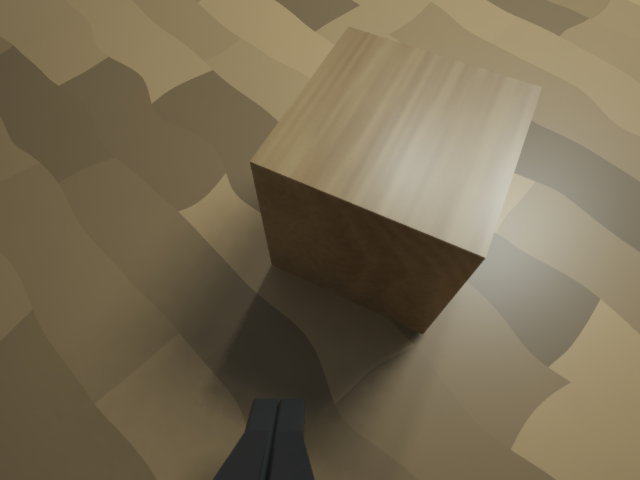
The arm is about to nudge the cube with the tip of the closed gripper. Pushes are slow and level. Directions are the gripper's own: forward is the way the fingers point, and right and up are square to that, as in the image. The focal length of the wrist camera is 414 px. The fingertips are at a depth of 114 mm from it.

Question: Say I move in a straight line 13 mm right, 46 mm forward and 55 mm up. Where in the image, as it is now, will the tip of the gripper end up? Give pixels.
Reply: (327, 196)

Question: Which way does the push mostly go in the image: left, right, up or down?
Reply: up

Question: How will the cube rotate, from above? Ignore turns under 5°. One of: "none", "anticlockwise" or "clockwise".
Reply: clockwise

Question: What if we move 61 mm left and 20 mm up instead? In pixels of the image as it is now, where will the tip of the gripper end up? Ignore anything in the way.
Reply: (50, 339)
